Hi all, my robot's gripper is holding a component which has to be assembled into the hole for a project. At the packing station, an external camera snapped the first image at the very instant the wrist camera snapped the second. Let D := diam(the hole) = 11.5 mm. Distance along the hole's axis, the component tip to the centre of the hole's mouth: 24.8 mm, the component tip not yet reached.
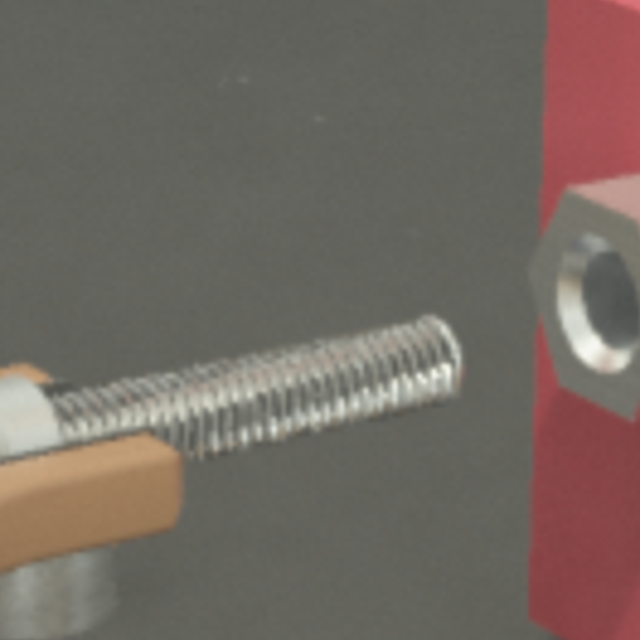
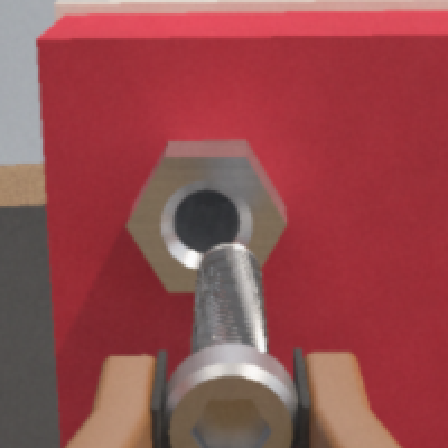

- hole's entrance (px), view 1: (598, 304)
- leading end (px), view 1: (437, 360)
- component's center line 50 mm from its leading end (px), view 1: (42, 446)
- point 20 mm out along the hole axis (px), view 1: (452, 334)
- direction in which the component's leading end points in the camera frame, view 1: [0.84, -0.13, 0.53]
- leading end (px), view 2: (229, 273)
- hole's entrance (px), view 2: (206, 225)
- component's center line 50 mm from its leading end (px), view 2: (230, 401)
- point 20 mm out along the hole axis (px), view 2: (202, 259)
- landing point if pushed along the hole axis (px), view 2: (231, 230)
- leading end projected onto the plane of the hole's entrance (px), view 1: (620, 322)
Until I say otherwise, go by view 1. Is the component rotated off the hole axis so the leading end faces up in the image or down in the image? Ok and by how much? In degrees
up, 0.4°
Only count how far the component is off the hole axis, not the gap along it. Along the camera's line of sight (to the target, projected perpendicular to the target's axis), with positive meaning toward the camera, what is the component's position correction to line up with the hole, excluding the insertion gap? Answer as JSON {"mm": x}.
{"mm": -3}
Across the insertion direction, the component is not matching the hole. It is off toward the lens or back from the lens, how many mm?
Toward the lens, 3 mm.
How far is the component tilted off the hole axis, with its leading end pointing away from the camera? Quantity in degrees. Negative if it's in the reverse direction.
0.9
